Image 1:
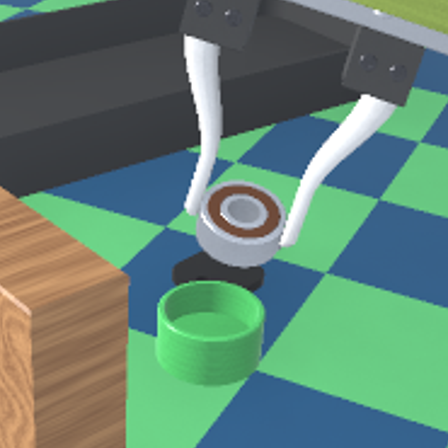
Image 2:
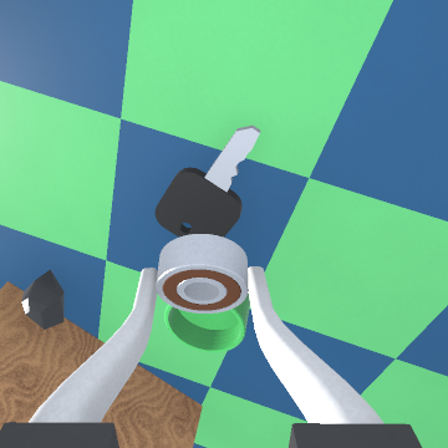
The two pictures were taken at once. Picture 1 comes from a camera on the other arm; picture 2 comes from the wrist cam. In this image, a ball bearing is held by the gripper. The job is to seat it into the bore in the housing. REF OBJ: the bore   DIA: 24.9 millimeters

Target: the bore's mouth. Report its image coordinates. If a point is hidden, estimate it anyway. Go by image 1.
[211, 308]
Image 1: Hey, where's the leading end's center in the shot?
[238, 234]
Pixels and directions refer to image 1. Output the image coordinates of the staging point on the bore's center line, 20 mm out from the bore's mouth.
[216, 242]
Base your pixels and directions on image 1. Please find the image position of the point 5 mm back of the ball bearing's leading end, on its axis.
[241, 222]
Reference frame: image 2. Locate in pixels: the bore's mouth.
[203, 325]
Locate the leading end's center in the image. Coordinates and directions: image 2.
[203, 262]
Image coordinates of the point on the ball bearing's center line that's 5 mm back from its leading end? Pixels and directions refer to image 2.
[202, 277]
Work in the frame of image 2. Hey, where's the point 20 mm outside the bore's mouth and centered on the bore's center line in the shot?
[189, 376]
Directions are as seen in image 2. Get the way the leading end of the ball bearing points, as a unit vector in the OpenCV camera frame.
[0.07, -0.79, 0.61]
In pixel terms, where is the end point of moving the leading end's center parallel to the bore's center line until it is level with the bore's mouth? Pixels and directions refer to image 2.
[206, 251]
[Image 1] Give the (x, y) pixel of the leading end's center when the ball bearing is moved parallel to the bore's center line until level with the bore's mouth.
[236, 249]
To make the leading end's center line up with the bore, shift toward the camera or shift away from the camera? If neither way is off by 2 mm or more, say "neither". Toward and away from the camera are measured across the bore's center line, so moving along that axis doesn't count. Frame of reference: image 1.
Toward
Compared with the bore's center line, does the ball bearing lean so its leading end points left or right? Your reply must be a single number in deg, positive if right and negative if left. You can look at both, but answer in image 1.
-7
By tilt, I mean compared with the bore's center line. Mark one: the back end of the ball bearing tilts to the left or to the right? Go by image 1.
right
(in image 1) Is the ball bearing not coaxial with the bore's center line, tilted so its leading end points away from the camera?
Yes
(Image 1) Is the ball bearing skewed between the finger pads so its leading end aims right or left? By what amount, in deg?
3° right
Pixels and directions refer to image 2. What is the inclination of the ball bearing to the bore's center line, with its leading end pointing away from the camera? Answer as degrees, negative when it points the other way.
-13
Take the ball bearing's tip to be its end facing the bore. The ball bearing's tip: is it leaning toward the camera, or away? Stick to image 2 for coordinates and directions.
toward
